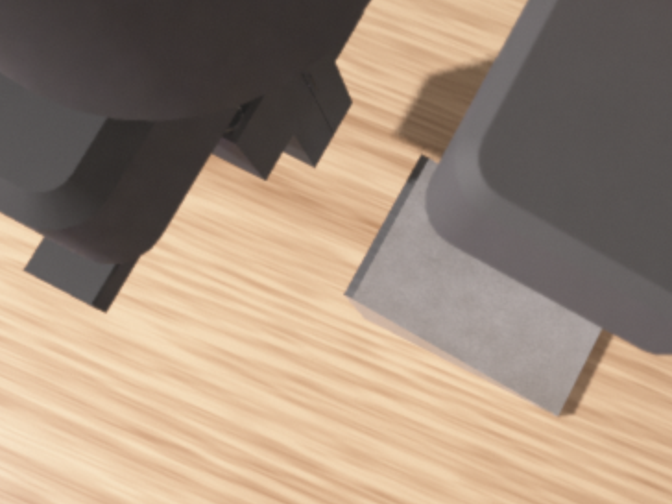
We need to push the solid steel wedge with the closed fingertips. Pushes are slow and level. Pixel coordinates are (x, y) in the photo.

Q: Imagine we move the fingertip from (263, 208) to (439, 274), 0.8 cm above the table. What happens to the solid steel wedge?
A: It slides along with almost no turn.
